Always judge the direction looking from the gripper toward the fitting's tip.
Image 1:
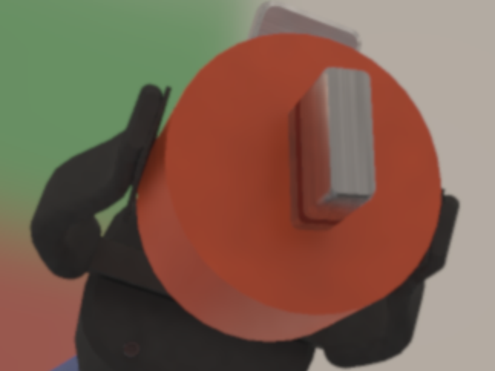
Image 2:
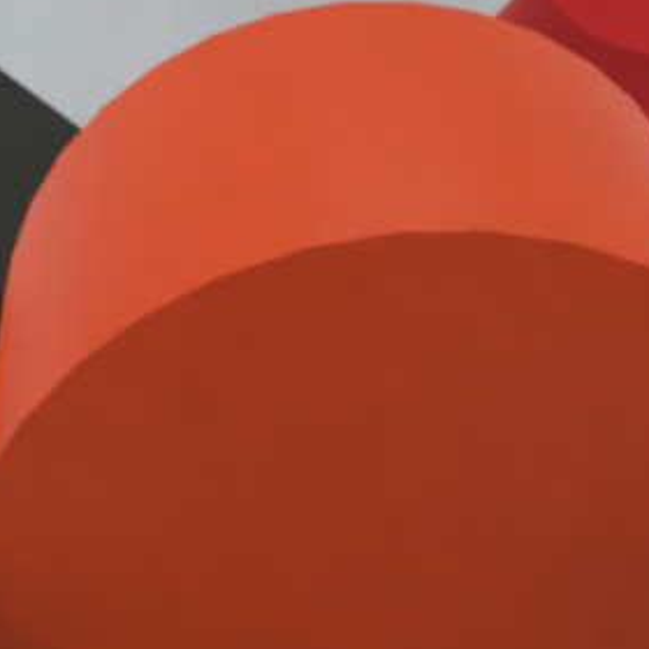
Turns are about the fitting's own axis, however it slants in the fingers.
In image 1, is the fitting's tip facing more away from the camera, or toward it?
toward
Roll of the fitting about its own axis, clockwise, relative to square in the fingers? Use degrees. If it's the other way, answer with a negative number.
18
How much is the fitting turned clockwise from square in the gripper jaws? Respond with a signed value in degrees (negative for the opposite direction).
18
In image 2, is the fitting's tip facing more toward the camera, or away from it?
away
